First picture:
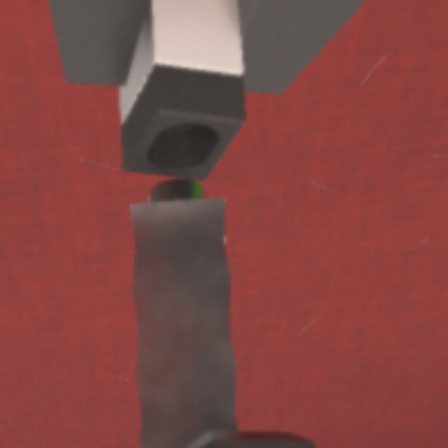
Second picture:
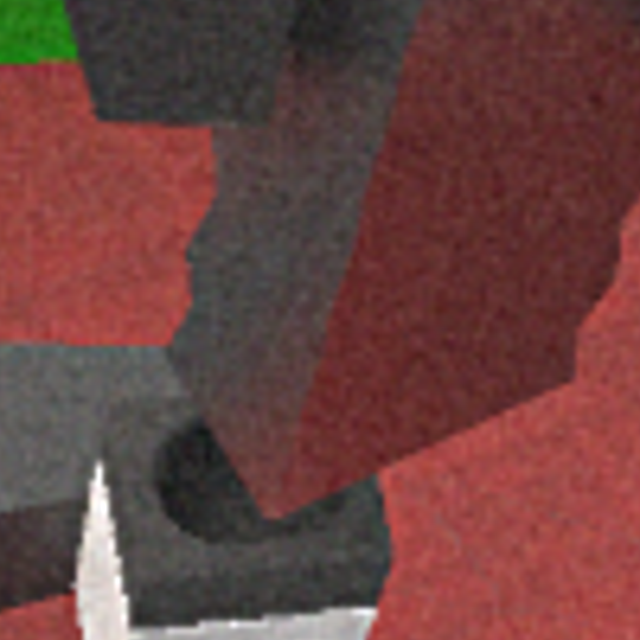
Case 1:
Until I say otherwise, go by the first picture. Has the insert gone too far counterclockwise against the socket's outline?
Yes
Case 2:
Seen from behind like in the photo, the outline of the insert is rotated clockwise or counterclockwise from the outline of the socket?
counterclockwise
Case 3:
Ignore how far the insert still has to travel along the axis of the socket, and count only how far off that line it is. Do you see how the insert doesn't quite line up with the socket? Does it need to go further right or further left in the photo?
It needs to go further right.
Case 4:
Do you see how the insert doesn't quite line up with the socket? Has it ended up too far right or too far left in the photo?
It's ended up too far left.
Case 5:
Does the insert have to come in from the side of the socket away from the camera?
Yes
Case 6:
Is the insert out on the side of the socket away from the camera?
Yes
